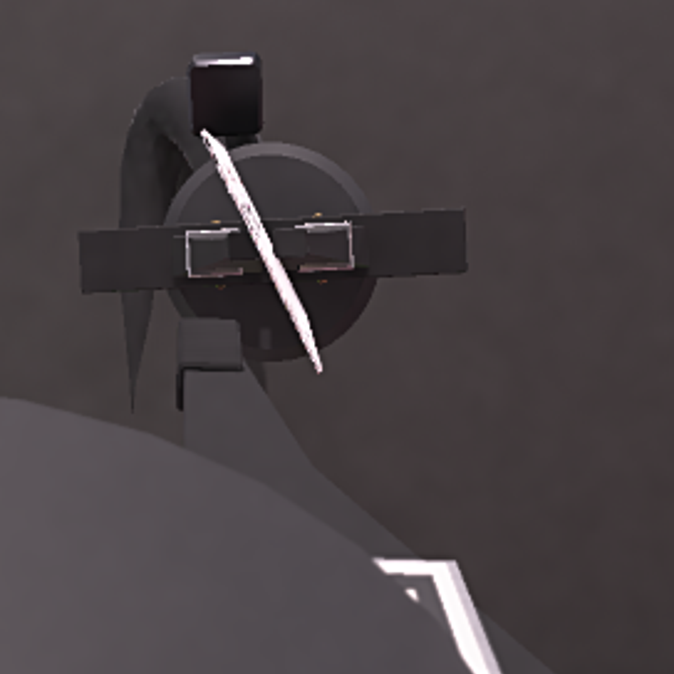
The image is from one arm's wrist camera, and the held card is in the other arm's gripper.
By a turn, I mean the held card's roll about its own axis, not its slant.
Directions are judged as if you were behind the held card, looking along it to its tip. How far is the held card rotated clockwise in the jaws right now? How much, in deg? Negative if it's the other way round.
+23
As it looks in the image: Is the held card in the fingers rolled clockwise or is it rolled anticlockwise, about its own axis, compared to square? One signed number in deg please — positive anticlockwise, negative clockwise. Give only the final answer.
+23
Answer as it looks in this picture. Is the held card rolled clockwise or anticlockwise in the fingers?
anticlockwise
